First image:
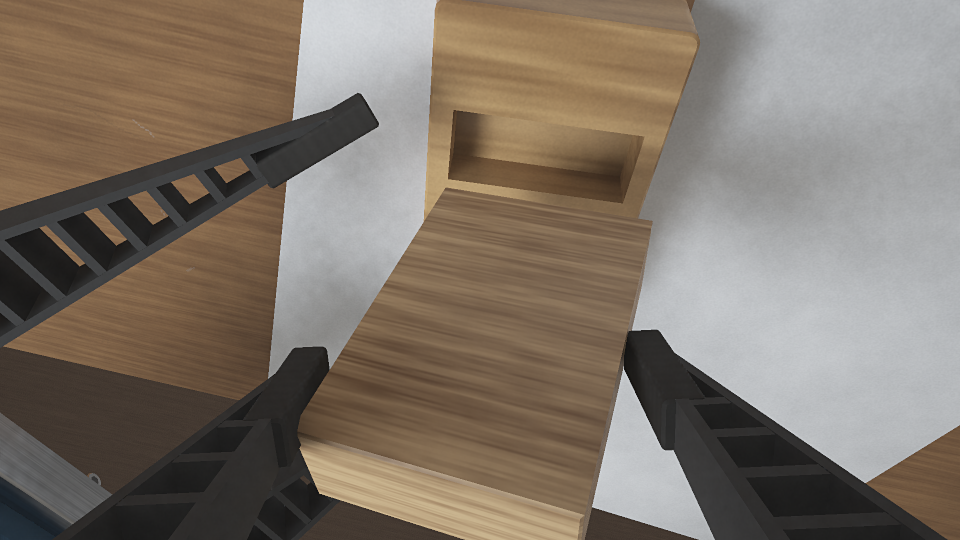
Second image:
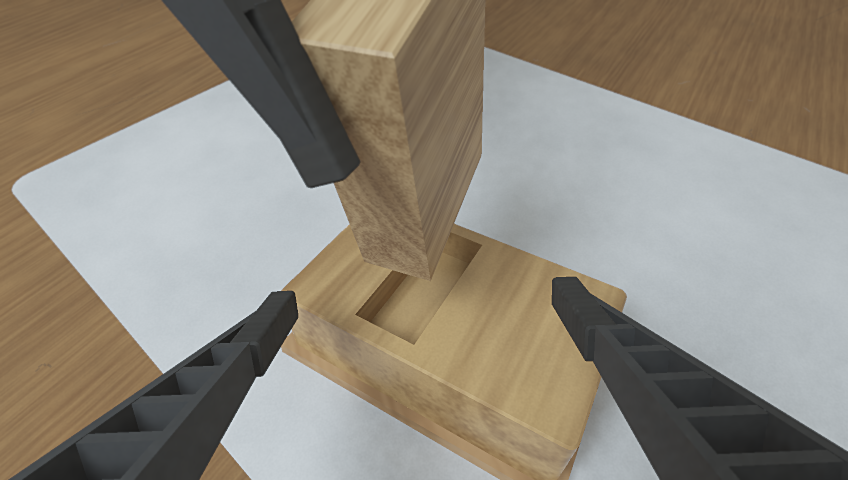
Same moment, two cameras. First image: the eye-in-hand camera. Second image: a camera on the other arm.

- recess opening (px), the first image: (542, 158)
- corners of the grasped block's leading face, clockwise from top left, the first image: (448, 188), (650, 220), (640, 284), (454, 249)
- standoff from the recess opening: 29.8 mm
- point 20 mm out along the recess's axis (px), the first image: (539, 207)
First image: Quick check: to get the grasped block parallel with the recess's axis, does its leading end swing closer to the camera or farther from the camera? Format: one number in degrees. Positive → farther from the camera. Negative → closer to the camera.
-1
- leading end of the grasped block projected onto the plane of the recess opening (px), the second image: (425, 274)
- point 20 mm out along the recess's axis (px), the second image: (424, 233)
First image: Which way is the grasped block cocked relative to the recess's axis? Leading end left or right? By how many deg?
right, 14 degrees
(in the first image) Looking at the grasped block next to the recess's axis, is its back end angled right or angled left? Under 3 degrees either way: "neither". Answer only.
left
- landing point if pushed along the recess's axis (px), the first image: (546, 159)
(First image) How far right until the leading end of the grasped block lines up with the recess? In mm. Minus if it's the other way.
-1.2
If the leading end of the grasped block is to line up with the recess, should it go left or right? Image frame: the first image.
left
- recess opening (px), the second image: (423, 277)
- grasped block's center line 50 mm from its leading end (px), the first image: (468, 419)
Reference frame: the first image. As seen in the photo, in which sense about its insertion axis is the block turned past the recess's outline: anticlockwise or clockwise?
anticlockwise
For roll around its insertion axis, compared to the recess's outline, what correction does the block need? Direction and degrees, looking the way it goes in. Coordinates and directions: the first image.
Clockwise 9°
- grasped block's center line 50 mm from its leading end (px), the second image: (405, 50)
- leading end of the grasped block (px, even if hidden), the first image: (544, 236)
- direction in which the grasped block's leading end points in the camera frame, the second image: [0.08, 0.55, 0.83]
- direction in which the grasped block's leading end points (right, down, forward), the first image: [0.32, -0.65, 0.68]
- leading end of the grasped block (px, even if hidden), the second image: (427, 206)
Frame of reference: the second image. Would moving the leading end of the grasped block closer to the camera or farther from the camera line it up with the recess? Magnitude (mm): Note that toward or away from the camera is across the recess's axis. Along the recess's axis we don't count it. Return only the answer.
closer, 1.1 mm
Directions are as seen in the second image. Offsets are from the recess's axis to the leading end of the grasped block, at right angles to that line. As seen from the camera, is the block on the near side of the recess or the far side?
far
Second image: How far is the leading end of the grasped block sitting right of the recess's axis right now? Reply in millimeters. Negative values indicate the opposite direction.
0.6
